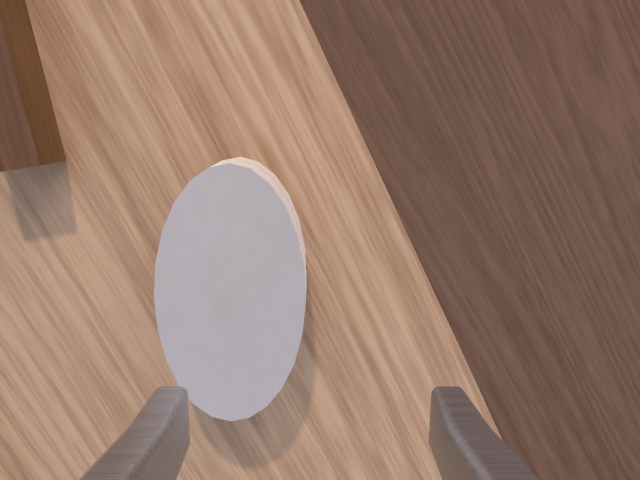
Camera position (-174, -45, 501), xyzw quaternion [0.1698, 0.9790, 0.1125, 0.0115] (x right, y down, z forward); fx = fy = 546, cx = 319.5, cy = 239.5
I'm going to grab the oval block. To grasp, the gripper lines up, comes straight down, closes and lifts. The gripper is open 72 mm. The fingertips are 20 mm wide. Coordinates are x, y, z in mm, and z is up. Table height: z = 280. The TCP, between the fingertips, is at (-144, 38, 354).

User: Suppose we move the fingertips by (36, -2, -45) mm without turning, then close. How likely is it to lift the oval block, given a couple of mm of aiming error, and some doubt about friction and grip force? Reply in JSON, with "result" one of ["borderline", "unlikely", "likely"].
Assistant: {"result": "borderline"}
